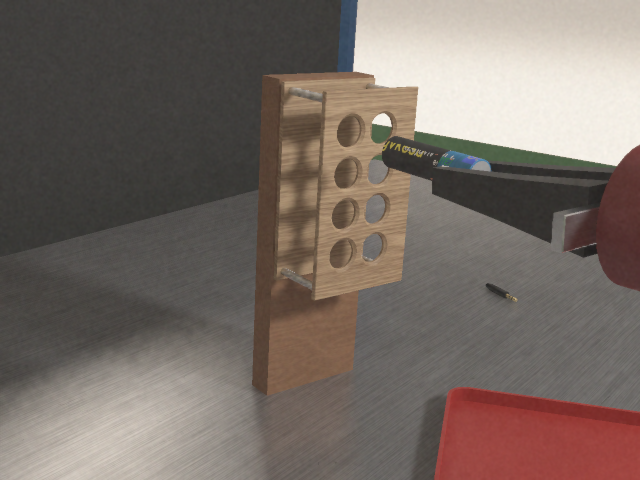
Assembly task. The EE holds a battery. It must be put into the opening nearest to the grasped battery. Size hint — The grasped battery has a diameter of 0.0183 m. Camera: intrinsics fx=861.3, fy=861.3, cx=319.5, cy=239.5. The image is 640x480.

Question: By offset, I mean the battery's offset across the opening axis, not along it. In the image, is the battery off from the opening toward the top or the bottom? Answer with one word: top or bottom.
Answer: bottom

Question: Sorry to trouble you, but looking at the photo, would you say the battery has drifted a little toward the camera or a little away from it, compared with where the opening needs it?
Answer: toward

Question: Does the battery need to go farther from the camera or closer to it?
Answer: Farther from the camera, by 2.8 mm.

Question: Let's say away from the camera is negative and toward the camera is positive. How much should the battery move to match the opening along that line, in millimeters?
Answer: -2.8 mm
